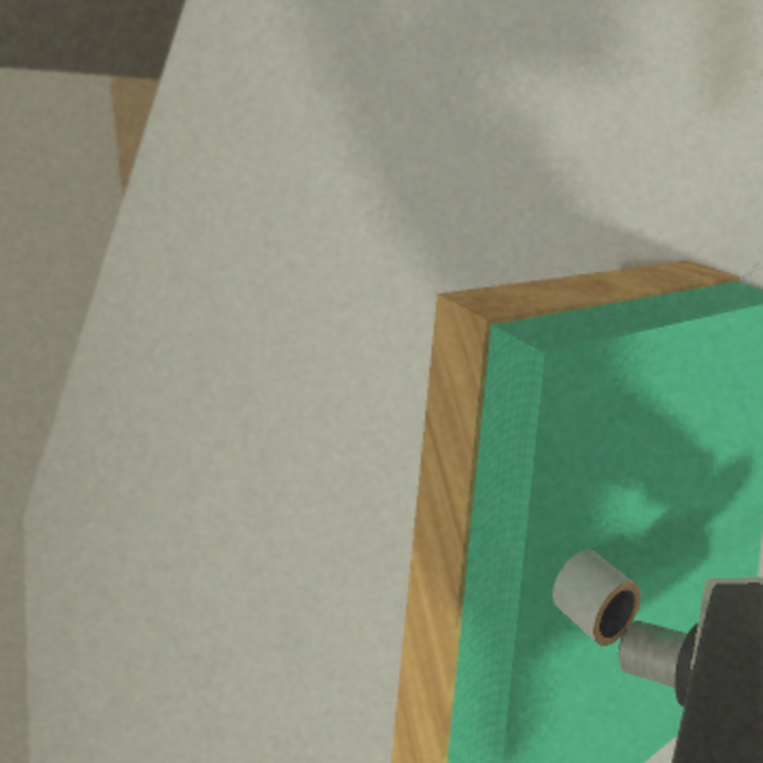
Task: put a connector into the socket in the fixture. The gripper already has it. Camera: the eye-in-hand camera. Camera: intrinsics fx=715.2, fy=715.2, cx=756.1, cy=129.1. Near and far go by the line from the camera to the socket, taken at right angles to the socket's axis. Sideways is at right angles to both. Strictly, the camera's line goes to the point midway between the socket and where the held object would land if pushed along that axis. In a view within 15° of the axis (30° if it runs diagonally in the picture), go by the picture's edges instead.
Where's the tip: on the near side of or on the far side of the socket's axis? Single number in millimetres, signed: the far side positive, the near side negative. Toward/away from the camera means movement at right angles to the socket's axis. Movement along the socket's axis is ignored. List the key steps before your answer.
Tip at x=627, y=644, socket at x=617, y=613
Gap along the axis ≈ 2.1 mm
Pushed straight in, it lands at x=619, y=638
Its miss has a component of 15.4 px to the far side
Scale that way ≈ 3.23 px/mm
Offset = 15.4 / 3.23 = 4.8 mm
=> +4.8
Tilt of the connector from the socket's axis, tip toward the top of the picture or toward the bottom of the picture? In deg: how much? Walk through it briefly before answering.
Tip at x=627, y=644
10 mm back along its center line: x=673, y=658
If it were straight, that would be at x=664, y=677
The difference has a component of 21.2 px toward the top of the picture
At about 6.88 px/mm, that's 21.2 / 6.88 = 3.1 mm
Its rear end leans asin(3.1 / 10) = 18° that way, so its tip points toward the bottom of the picture
=> 18° down
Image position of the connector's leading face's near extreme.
x=620, y=639
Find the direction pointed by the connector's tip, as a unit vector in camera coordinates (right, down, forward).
[-0.90, 0.07, 0.42]
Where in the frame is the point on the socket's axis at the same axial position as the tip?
x=624, y=619
